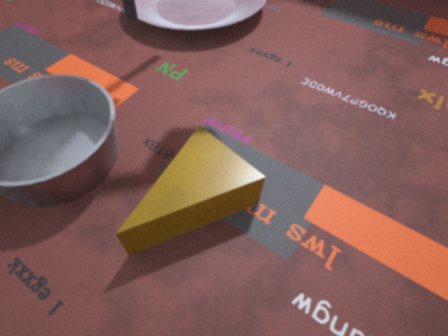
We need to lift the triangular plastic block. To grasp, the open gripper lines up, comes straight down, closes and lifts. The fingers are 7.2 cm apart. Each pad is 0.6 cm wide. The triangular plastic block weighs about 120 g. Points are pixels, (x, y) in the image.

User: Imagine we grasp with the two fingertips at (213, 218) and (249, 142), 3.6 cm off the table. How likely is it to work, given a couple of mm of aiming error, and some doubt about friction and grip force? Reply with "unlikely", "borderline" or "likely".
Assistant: borderline
